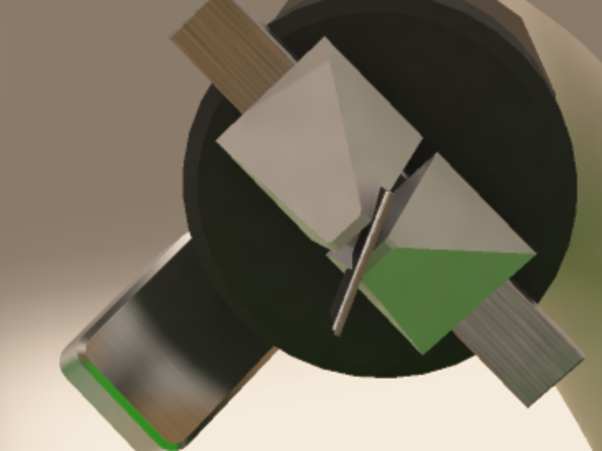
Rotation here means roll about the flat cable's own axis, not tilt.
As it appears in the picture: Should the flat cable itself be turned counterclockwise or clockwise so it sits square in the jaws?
clockwise
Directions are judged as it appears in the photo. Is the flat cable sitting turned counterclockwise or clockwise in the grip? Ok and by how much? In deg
counterclockwise, 25 deg
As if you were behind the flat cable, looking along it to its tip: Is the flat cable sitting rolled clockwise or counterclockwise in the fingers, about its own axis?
clockwise
